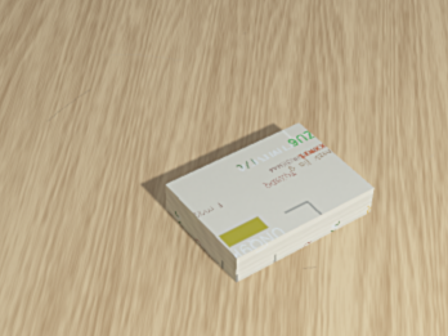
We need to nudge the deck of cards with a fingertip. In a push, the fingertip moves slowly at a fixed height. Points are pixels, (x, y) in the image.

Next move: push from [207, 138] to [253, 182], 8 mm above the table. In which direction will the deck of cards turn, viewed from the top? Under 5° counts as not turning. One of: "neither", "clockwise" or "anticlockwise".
neither
